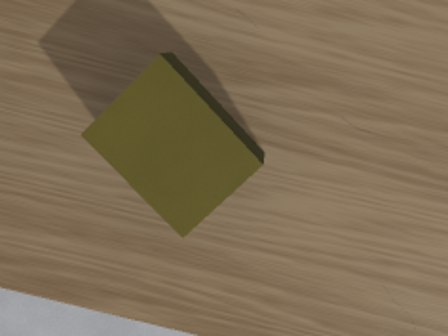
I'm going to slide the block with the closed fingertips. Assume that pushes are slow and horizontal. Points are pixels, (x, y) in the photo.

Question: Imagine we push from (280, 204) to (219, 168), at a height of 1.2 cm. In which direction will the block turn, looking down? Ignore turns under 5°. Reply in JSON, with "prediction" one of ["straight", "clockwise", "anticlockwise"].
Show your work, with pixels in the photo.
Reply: In the photo, it goes mostly left.
The center of mass is at (177, 144).
The push's line passes through the center of mass.
Pushing left, through the center of mass, slides it with almost no turn.
Answer: {"prediction": "straight"}
